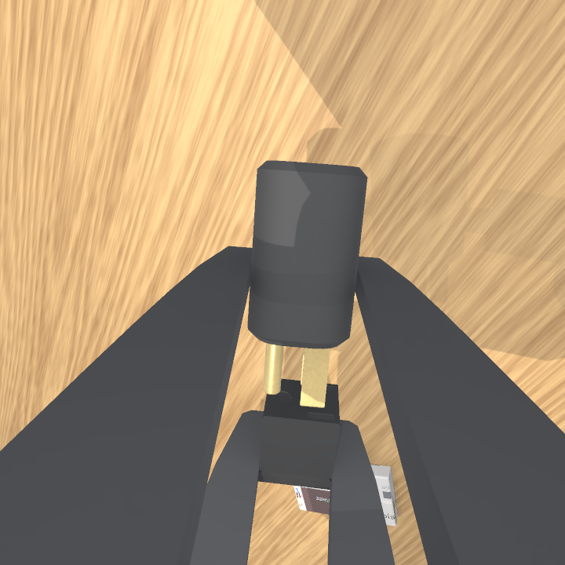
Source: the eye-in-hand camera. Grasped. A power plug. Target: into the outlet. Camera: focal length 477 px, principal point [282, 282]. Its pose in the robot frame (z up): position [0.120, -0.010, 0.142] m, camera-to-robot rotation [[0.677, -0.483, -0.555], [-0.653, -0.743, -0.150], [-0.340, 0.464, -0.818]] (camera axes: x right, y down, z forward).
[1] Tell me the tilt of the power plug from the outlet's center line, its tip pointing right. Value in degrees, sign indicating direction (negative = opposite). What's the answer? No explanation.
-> 1

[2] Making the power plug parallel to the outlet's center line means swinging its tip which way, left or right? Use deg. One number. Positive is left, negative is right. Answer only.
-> 1

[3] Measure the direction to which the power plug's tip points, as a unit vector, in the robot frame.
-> [-0.64, -0.71, 0.30]

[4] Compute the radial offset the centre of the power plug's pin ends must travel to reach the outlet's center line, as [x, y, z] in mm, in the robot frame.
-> [1.2, -1.8, -3.0]

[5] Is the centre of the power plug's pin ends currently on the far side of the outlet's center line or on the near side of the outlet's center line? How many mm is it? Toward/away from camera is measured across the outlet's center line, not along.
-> near side, 2.4 mm

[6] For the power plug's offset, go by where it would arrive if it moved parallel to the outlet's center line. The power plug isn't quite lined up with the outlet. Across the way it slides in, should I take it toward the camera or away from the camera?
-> away

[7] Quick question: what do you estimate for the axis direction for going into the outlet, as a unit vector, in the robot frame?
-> [-0.72, -0.69, 0.12]

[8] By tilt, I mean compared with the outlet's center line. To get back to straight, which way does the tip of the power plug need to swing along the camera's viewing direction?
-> Away from the camera

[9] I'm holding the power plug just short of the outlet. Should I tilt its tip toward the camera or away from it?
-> Away from the camera.
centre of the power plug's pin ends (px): [292, 393]
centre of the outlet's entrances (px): [302, 399]
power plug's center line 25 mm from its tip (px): [300, 305]
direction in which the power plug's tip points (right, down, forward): [-0.07, 0.97, 0.22]
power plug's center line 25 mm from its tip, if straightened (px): [301, 312]
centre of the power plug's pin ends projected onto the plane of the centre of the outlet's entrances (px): [291, 403]
